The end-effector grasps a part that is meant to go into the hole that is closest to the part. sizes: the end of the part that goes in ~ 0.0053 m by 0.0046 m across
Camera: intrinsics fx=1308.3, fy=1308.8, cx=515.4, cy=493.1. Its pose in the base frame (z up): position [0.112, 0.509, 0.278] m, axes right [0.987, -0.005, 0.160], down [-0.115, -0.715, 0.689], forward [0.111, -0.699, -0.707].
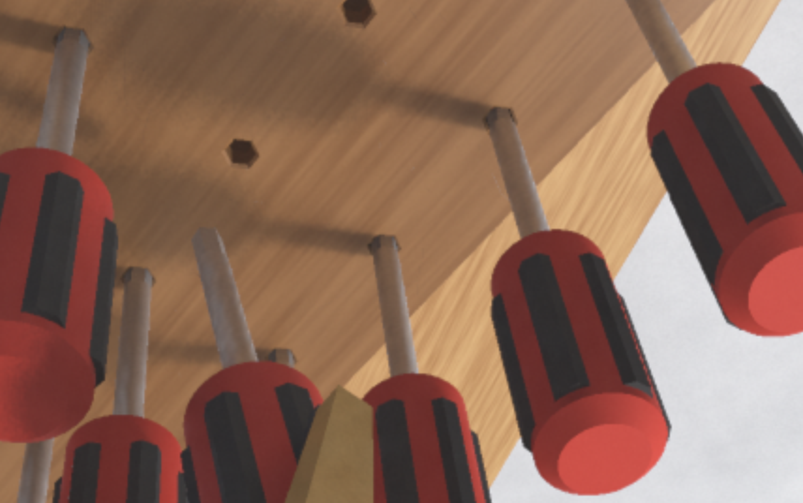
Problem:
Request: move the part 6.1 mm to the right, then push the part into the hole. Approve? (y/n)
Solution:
No. Swing the part's back end 7° to the left and 8° away from the viewer, pivoting on its tip. Turn it 2° clockwise, as seen from its back end. Then make that move, and slide it straight in.
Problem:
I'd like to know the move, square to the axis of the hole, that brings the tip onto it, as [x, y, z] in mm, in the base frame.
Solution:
[6.0, -1.0, 0.0]
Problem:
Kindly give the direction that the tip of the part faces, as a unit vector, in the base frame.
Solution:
[-0.14, -0.12, -0.98]
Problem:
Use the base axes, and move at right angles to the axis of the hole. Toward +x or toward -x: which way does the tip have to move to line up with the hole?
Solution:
+x
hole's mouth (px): [240, 153]
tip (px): [206, 239]
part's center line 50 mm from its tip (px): [246, 386]
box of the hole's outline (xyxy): [225, 140, 255, 166]
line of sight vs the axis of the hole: 29°
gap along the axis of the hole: 30.0 mm
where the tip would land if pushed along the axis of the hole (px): [207, 151]
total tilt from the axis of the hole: 11°
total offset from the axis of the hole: 6.1 mm
